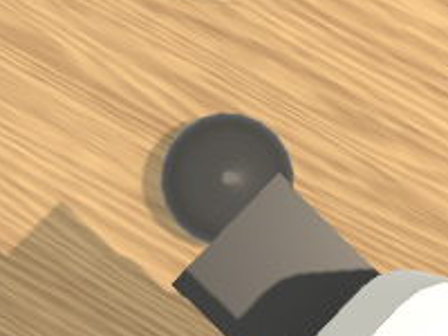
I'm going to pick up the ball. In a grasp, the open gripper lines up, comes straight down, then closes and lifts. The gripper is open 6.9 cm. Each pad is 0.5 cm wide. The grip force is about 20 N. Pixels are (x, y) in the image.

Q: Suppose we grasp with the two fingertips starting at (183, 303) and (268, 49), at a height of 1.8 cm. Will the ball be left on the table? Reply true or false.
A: false
